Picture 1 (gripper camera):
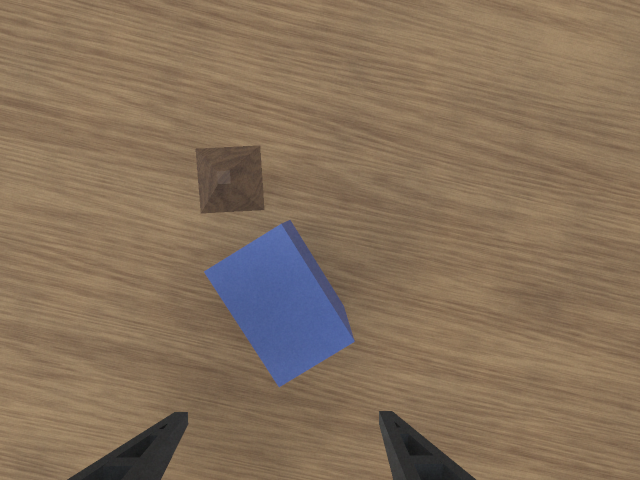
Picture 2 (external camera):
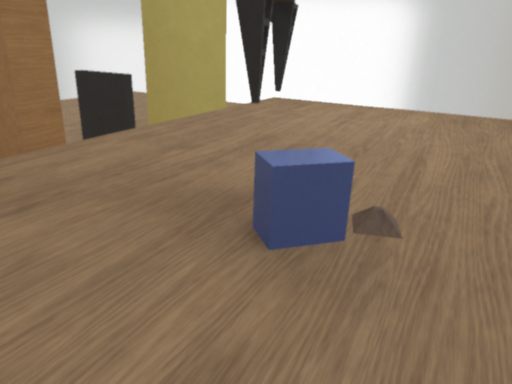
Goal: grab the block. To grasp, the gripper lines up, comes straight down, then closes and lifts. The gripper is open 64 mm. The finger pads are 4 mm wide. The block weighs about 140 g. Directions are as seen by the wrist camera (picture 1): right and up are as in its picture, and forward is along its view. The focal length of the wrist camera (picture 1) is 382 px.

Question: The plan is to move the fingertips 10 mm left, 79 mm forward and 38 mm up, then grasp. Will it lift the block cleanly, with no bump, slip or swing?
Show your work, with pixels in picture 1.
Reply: Open fingertips: (220, 279) and (338, 279)
Their height above the table: 21 mm
Way in: clear.
The fingers overlap it by 41 mm from their tips.
Width at the pads: 52 mm
Once gripped, the pads press on it about 15° from head-on.
Weight: about 140 g
Center of mass: (285, 291), 5 mm horizontally from the middle of where it's gripped
The pads can hold that.
Answer: Yes
